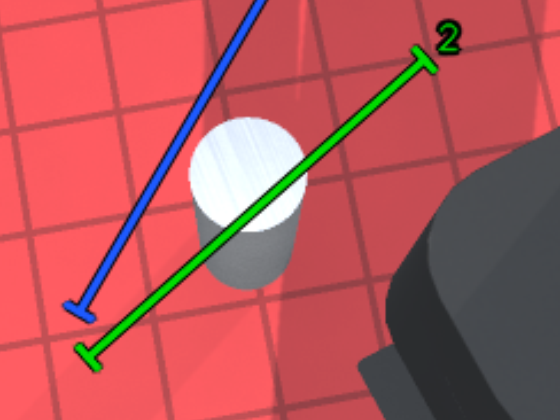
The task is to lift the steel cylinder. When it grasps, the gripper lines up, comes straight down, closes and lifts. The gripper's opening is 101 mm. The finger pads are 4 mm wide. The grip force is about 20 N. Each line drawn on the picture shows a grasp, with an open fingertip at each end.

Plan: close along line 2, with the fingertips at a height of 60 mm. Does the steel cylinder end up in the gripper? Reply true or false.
true
